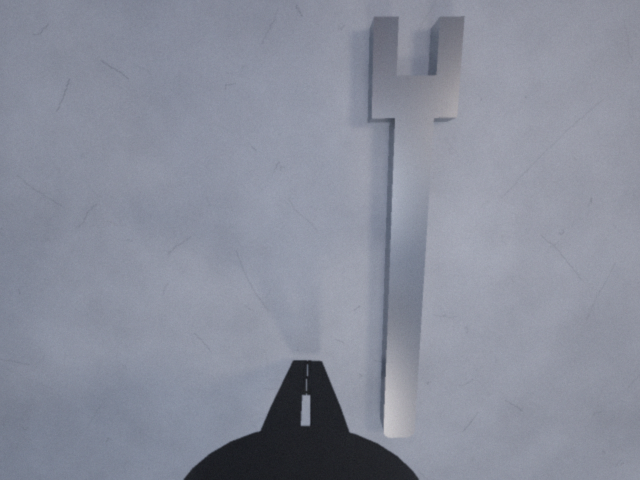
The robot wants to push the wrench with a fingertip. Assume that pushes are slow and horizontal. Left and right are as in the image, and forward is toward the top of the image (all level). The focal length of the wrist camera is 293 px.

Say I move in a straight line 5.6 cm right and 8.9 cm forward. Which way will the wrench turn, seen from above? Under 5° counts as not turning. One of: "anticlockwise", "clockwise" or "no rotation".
no rotation
